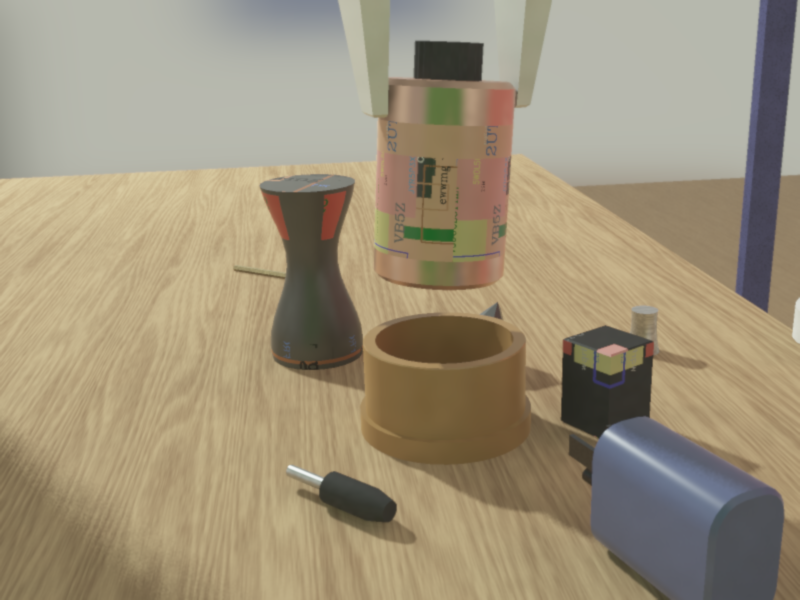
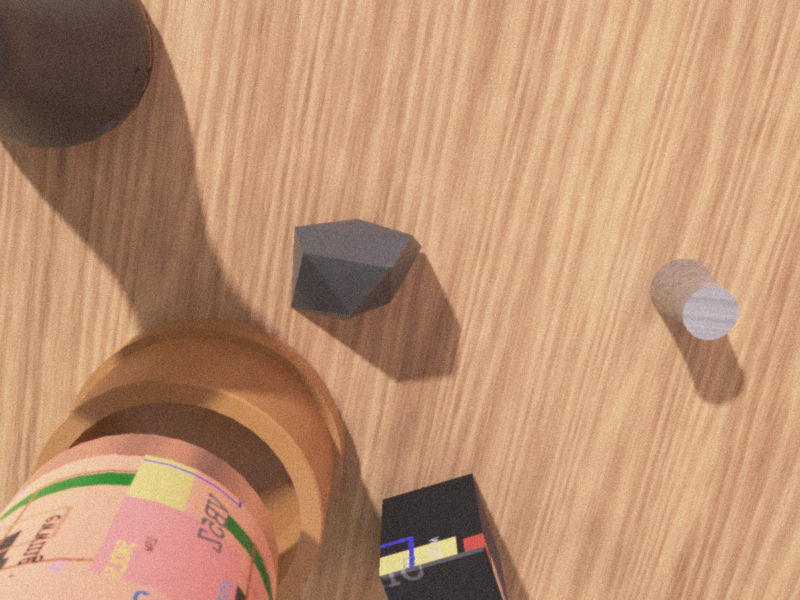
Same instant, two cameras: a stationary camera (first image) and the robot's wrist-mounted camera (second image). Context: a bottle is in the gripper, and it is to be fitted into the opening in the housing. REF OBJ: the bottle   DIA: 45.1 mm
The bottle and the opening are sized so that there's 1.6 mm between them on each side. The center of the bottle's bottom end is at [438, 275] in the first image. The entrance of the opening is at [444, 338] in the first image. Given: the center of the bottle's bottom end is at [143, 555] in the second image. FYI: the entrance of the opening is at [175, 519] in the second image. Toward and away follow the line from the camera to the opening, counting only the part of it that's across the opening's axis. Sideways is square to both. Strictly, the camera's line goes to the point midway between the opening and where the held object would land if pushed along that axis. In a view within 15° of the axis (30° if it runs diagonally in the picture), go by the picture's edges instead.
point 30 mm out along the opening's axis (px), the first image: [442, 255]
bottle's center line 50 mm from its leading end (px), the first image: [445, 130]
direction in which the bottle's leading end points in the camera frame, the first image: [-0.04, 0.97, 0.25]
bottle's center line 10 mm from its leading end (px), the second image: [130, 588]
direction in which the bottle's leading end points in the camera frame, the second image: [-0.08, -0.24, 0.97]
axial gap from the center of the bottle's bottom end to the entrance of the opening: 21.1 mm
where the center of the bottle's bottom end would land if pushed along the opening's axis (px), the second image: [174, 494]
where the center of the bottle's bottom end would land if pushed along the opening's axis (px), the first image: [439, 333]
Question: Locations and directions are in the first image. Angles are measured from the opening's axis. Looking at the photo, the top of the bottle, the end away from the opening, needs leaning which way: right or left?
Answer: left
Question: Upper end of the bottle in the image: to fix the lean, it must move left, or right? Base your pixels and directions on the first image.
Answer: left
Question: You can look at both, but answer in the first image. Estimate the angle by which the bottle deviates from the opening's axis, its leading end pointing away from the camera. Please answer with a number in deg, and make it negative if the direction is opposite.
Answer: -3
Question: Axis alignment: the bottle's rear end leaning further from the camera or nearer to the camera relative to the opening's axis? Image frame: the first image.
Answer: further
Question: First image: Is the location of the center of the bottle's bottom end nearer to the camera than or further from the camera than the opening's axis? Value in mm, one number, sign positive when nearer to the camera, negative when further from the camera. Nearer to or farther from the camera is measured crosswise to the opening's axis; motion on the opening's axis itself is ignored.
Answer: -5.1
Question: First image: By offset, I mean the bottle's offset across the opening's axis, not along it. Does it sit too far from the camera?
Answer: Yes.
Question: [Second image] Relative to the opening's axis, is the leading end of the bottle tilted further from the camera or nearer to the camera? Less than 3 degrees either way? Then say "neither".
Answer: further
